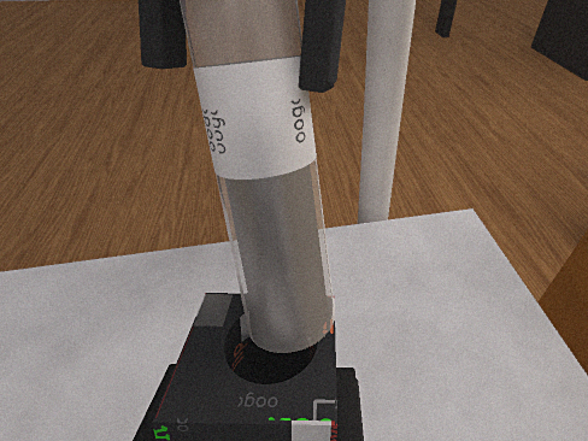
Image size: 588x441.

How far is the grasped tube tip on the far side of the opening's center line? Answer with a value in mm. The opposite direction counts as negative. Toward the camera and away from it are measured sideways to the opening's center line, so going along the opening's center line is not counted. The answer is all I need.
3.0
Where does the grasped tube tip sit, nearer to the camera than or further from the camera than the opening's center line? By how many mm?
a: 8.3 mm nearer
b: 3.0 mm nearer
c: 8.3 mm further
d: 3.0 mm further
d
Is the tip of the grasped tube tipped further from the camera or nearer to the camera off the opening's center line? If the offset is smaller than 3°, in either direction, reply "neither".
nearer
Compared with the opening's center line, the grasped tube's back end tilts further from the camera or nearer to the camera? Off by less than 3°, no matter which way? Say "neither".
further
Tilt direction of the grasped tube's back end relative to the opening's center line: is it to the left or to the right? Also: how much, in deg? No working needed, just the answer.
left, 7°
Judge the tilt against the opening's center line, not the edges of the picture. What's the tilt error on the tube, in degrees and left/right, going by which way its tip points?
7° right
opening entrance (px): [271, 339]
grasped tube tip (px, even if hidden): [292, 320]
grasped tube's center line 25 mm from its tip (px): [278, 236]
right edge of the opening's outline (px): [317, 335]
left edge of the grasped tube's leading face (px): [253, 328]
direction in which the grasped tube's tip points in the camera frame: [0.10, 0.95, 0.29]
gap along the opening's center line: 2.7 mm
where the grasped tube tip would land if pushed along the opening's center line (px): [292, 328]
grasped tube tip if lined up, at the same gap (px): [271, 331]
